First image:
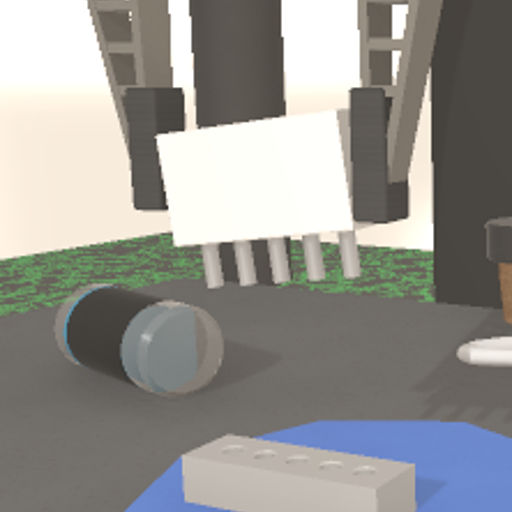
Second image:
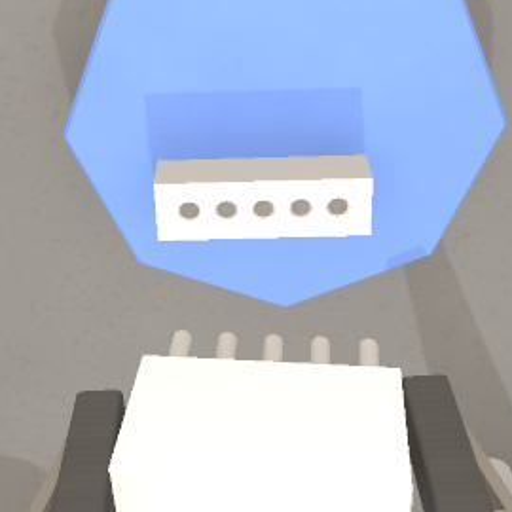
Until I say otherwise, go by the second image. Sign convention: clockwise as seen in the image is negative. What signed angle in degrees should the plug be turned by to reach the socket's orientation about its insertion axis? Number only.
-2
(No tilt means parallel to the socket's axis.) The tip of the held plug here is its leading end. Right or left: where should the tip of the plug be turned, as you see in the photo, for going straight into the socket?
left
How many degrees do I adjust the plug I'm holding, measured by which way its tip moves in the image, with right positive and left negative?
-7°
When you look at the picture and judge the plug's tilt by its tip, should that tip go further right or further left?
The tip should go further left.
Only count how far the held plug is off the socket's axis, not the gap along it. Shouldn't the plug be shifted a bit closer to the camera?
Yes
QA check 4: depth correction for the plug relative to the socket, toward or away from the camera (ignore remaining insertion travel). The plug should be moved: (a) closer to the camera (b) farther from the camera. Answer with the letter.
a
